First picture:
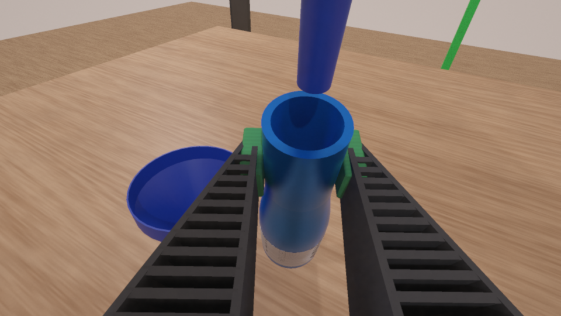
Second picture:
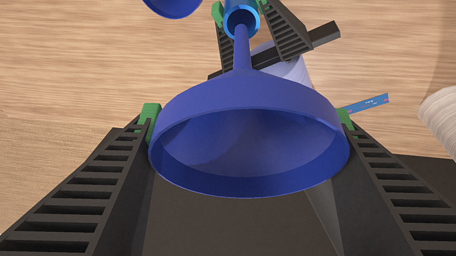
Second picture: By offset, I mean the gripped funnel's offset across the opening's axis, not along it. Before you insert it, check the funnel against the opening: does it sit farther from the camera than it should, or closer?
Closer
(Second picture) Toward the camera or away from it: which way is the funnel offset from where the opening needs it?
Toward
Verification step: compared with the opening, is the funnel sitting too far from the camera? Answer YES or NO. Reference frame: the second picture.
NO
